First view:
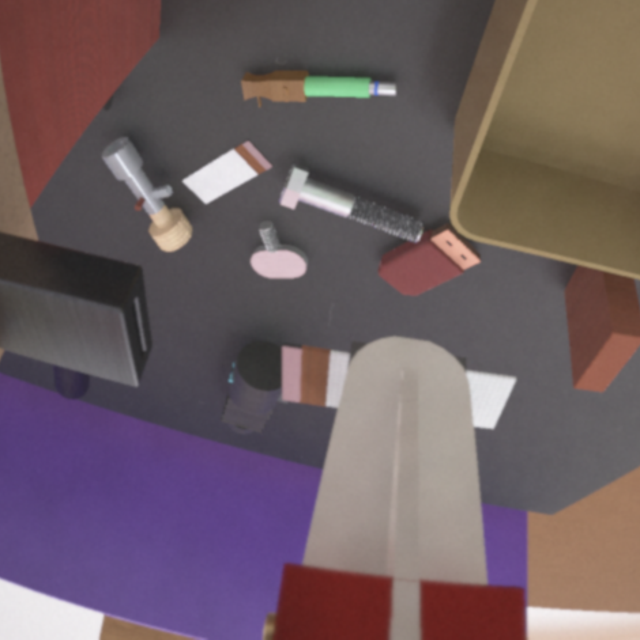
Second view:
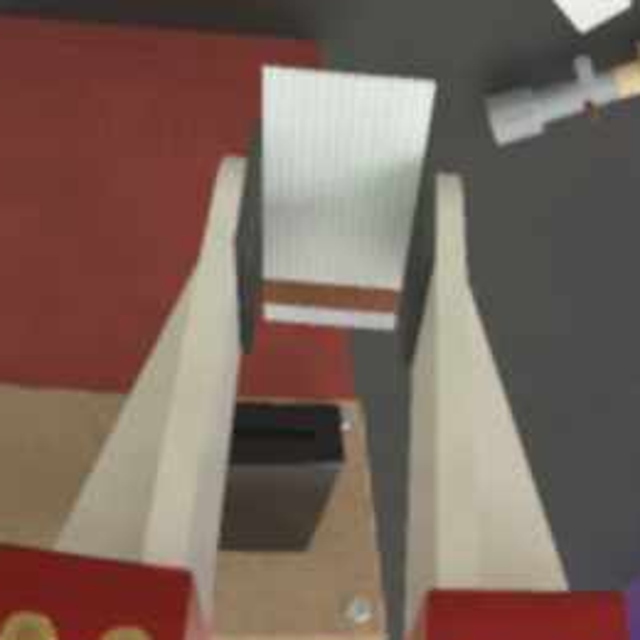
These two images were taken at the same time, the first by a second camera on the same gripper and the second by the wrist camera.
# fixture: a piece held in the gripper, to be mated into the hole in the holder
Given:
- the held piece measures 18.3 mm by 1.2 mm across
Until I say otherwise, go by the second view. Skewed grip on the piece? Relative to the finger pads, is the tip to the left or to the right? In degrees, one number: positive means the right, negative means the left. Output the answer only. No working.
0

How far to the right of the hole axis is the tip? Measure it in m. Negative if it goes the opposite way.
0.0062

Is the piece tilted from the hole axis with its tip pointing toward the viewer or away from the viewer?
away

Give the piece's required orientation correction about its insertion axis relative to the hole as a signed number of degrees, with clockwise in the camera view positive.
-8°

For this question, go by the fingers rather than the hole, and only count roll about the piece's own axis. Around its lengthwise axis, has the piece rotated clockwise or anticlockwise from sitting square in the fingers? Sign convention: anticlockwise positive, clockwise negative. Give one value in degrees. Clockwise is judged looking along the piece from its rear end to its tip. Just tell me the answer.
0

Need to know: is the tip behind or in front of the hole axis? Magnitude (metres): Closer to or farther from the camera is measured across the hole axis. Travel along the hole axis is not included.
behind, 0.0044 m

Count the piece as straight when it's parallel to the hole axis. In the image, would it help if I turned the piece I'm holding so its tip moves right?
No

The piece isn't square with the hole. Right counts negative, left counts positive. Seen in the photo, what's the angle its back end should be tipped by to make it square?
-7°
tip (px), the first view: [282, 372]
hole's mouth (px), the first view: [139, 330]
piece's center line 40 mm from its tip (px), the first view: [465, 399]
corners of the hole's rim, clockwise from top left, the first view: [136, 298], [145, 351], [142, 359], [132, 307]
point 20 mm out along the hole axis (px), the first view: [231, 352]
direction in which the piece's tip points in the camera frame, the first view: [-0.98, -0.15, -0.11]
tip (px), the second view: [329, 321]
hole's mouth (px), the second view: [256, 431]
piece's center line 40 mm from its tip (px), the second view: [344, 131]
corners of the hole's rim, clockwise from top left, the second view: [196, 424], [314, 427], [315, 438], [197, 435]
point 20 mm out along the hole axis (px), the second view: [270, 372]
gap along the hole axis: 0.0311 m
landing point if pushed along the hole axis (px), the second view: [298, 419]
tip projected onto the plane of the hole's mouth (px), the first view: [146, 339]
